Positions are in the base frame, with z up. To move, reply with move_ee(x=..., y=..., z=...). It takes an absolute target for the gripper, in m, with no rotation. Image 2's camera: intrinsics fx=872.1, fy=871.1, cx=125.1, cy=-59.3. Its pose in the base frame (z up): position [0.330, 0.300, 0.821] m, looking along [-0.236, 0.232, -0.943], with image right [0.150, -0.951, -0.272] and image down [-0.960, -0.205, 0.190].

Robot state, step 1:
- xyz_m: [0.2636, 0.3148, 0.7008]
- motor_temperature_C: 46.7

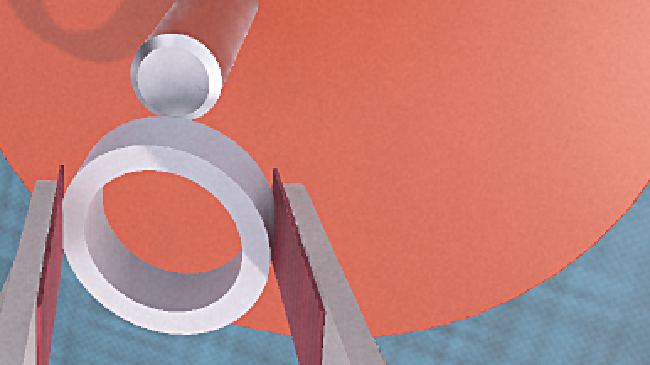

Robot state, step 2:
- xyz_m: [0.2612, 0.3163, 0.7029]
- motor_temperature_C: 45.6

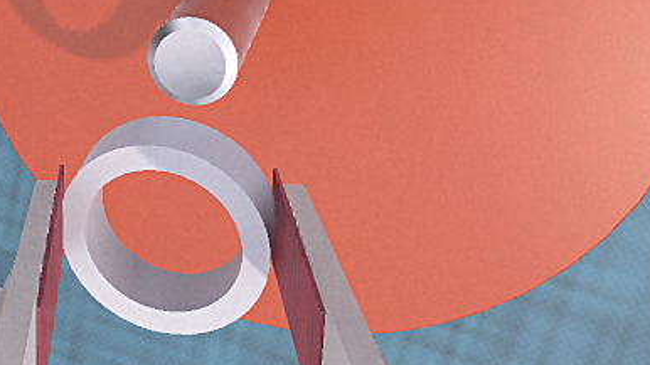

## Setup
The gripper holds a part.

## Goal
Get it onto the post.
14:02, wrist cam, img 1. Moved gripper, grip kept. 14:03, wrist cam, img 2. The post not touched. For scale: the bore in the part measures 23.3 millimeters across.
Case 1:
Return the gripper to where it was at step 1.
move_ee(x=0.2636, y=0.3148, z=0.7008)

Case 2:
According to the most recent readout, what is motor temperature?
45.6 C
